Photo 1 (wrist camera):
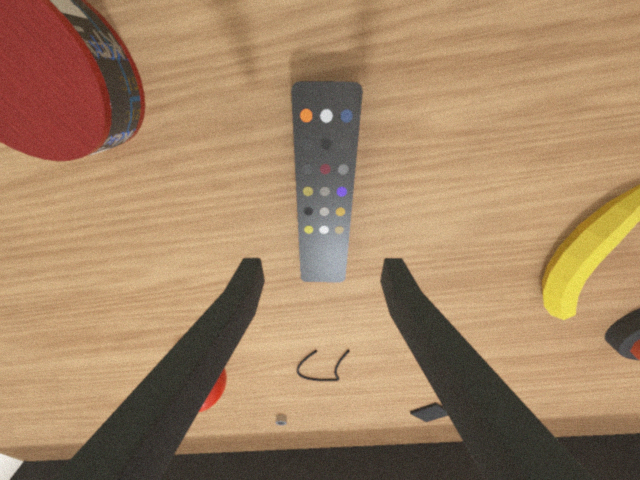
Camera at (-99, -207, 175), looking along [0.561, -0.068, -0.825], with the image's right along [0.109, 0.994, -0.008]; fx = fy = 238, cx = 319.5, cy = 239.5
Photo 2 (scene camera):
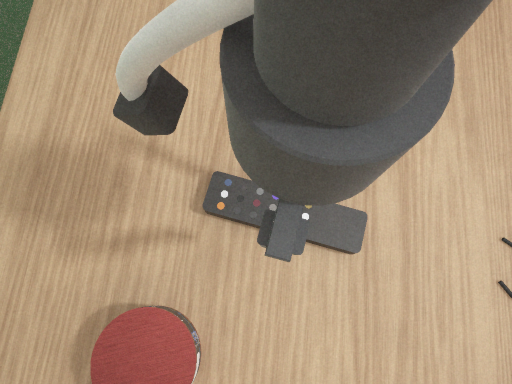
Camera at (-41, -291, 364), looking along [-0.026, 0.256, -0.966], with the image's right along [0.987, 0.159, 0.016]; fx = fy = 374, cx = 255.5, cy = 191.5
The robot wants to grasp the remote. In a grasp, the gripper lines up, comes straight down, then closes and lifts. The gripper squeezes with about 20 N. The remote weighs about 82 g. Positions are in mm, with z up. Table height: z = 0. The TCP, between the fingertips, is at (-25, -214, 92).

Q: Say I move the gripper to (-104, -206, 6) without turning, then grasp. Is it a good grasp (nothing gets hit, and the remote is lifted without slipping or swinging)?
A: No.

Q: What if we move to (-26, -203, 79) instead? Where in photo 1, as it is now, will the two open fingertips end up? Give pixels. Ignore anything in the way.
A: (289, 249) and (398, 249)

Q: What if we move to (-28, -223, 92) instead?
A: (242, 268) and (361, 268)
